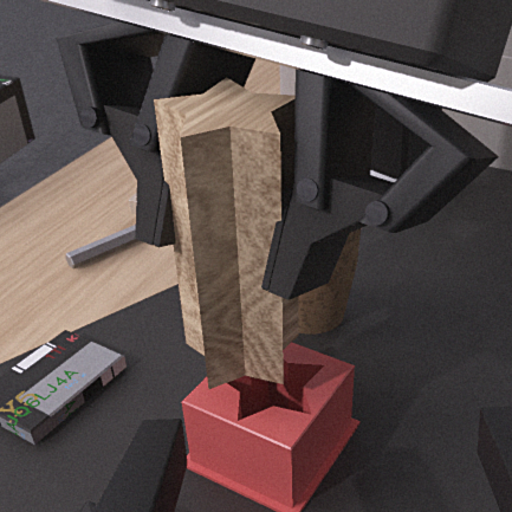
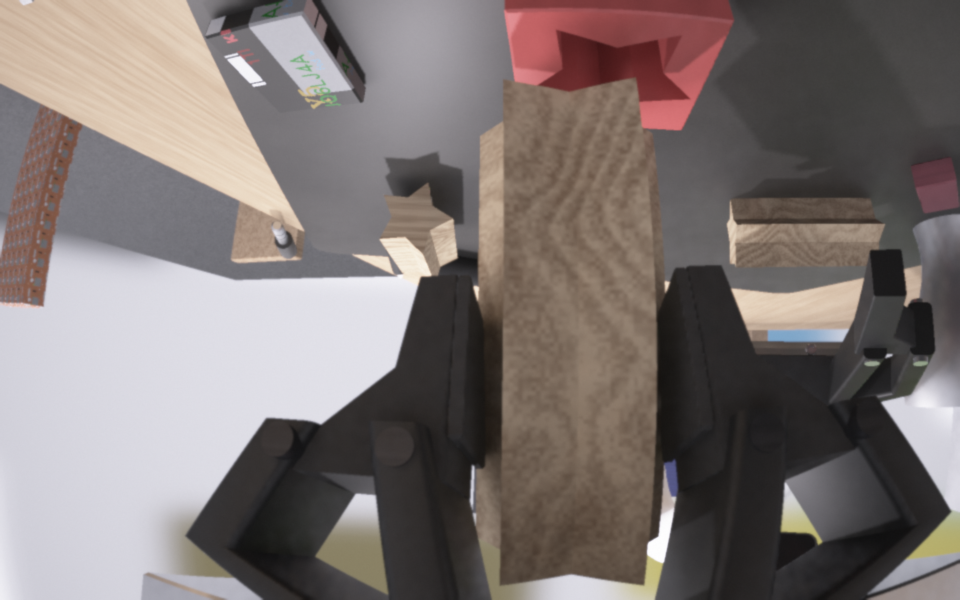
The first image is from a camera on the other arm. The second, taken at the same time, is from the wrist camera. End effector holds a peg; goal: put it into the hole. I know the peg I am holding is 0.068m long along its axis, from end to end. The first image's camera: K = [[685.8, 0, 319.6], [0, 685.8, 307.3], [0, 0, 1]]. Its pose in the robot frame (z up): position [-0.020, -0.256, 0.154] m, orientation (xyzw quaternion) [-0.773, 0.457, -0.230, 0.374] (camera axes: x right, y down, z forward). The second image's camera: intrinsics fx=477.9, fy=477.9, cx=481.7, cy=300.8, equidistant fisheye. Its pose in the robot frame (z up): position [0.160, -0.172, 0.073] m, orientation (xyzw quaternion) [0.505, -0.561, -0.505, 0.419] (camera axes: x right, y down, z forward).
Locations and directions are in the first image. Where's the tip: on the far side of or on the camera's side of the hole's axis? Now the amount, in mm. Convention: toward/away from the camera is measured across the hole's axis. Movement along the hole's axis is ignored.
far side, 3.9 mm
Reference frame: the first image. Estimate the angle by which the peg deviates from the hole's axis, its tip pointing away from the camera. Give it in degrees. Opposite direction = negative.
2.0
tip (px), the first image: [243, 351]
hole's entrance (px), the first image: [270, 382]
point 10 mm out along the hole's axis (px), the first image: [269, 354]
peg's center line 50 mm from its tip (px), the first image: [233, 185]
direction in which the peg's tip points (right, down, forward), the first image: [-0.03, 0.77, 0.64]
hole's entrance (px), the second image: [611, 79]
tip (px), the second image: [567, 119]
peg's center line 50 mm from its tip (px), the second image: [573, 438]
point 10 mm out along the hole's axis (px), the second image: [616, 129]
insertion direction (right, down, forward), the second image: [0.04, -0.99, 0.14]
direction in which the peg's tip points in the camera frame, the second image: [0.01, -0.99, 0.12]
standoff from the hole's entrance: 8.0 mm
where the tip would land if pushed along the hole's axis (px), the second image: [566, 80]
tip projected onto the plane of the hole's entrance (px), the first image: [245, 373]
